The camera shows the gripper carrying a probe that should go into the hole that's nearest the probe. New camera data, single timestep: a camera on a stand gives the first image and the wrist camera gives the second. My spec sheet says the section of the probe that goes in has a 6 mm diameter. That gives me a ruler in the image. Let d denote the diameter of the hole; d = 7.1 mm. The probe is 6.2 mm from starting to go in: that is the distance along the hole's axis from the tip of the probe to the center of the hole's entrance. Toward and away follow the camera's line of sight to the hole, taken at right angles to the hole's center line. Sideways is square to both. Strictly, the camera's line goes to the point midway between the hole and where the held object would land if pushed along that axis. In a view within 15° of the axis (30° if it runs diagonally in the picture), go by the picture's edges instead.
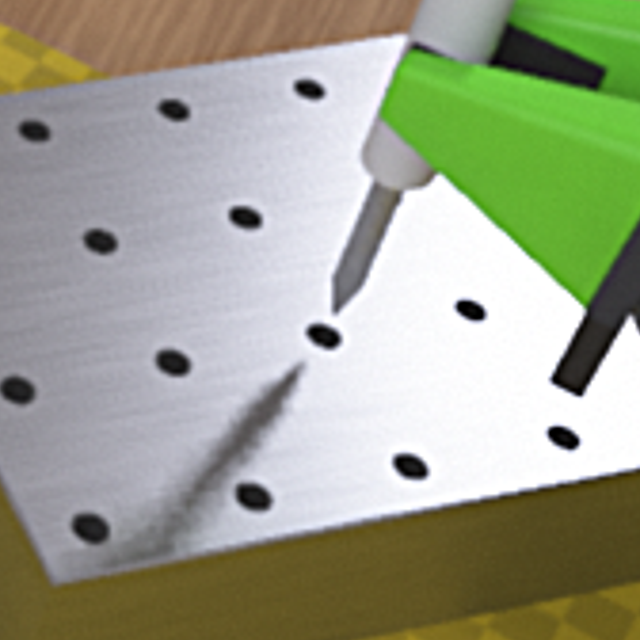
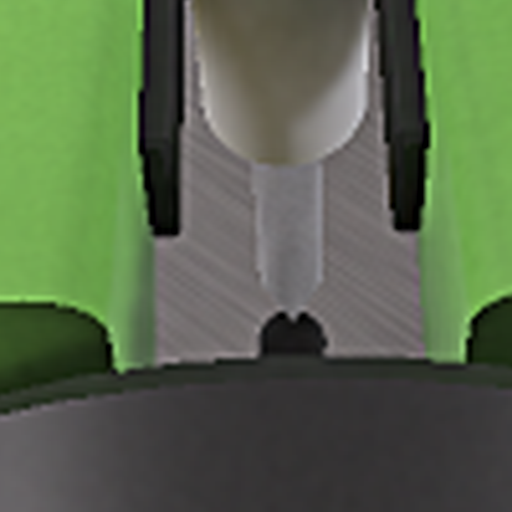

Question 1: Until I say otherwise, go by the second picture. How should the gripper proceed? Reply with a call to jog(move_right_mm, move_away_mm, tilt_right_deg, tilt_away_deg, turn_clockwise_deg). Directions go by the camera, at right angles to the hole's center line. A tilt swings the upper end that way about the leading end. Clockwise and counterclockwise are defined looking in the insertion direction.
jog(-0.2, 0.0, 0, 0, 0)
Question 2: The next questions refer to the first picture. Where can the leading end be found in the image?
(334, 314)
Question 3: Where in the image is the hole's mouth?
(324, 336)
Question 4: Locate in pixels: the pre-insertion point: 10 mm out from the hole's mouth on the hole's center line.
(339, 301)
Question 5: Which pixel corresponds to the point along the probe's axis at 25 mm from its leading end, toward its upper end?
(373, 223)
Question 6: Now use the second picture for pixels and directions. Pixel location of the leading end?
(292, 315)
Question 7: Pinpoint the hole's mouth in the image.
(292, 342)
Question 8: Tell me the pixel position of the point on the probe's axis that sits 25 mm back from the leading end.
(287, 186)
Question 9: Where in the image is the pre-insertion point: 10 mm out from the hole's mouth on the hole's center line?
(290, 297)
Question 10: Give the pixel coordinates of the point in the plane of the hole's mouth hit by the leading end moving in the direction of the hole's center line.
(293, 343)
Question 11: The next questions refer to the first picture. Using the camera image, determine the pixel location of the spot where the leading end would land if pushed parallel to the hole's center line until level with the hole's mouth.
(324, 335)
